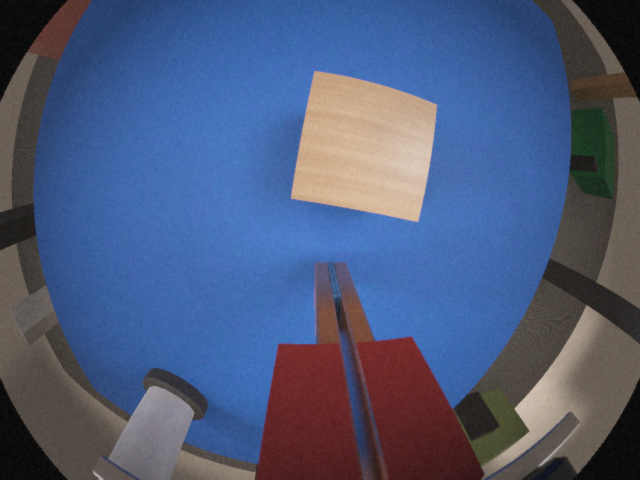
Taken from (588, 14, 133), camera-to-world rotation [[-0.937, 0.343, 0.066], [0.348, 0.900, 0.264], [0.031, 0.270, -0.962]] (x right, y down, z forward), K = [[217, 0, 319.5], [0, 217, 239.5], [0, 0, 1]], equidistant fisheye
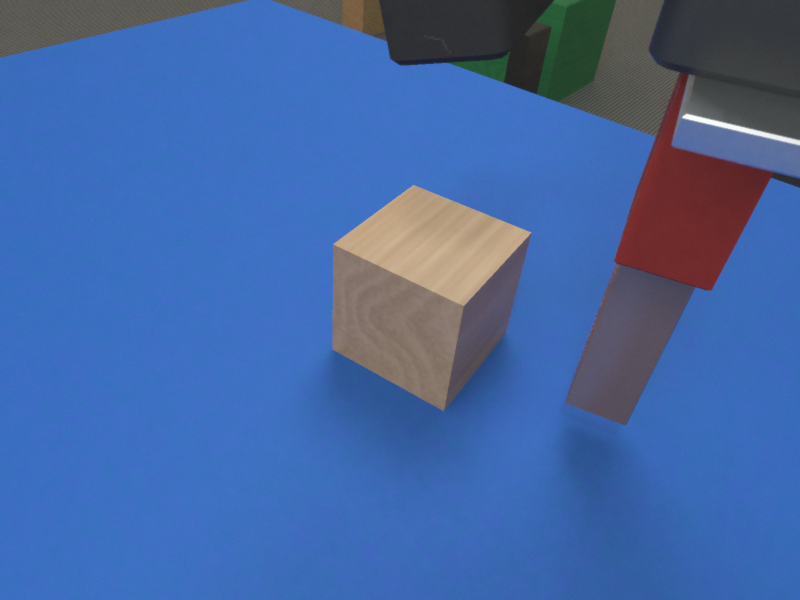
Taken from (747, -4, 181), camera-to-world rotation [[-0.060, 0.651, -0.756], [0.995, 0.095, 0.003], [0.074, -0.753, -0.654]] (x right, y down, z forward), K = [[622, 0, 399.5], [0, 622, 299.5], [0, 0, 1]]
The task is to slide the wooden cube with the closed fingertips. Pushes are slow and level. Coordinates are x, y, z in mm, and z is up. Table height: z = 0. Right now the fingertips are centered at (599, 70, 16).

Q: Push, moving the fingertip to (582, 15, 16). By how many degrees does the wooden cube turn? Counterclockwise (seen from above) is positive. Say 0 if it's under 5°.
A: -14
